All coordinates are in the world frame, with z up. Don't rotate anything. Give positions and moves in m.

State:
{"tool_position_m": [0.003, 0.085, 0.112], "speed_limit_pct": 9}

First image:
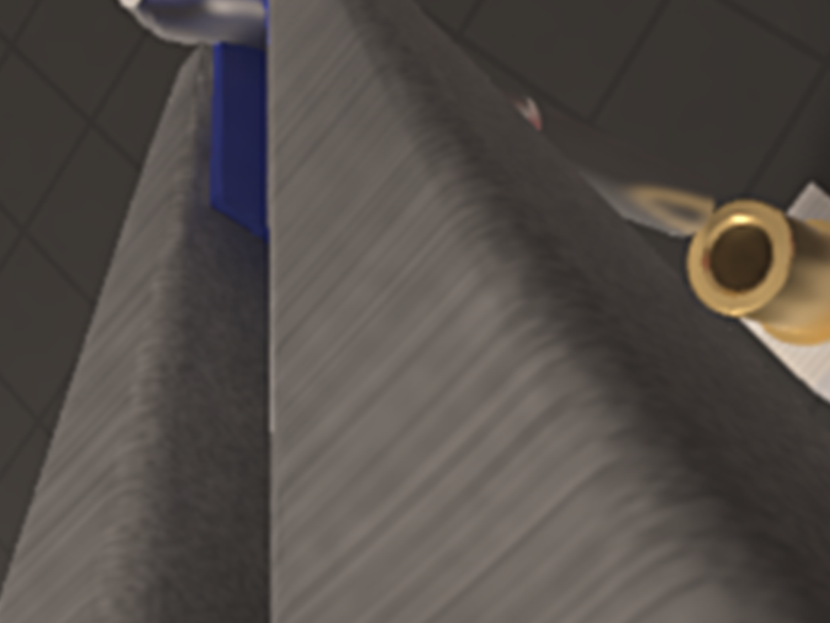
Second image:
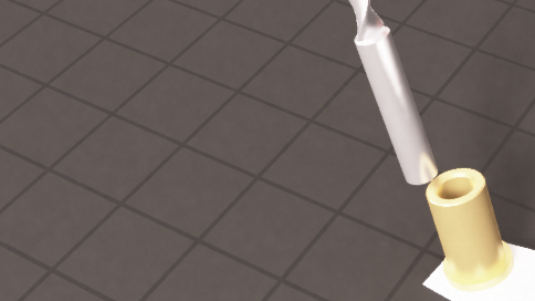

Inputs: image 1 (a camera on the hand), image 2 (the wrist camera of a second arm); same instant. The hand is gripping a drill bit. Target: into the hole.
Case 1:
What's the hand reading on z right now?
0.112

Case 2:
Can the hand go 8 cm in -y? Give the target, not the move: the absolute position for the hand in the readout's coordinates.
[0.003, 0.005, 0.112]
